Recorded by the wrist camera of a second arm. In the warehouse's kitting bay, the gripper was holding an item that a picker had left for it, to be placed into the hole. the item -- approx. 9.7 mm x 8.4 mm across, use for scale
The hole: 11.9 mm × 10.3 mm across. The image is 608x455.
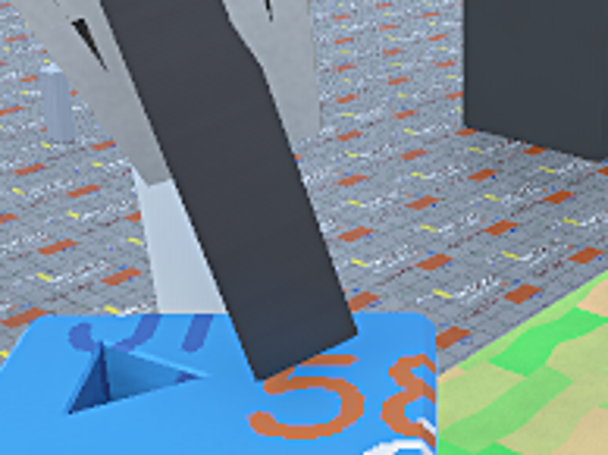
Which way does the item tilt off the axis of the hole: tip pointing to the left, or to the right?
right
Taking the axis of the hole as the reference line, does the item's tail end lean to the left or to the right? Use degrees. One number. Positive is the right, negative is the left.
-15
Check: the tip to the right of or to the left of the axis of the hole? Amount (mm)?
right, 15.1 mm
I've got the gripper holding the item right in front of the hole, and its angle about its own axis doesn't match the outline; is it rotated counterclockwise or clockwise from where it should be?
It's rotated 6° clockwise from where it should be.
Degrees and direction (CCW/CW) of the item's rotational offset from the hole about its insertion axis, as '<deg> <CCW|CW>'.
6 CW
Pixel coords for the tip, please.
(299, 349)
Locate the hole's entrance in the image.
(125, 375)
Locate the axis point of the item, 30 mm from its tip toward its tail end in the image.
(173, 24)
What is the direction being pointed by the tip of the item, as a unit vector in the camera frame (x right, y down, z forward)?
[0.28, 0.87, 0.41]
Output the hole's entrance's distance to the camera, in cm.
10.9 cm
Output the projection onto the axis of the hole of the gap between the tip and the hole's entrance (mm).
2.0 mm
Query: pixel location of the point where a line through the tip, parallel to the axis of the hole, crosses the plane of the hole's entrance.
(301, 369)
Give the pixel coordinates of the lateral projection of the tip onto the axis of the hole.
(122, 354)
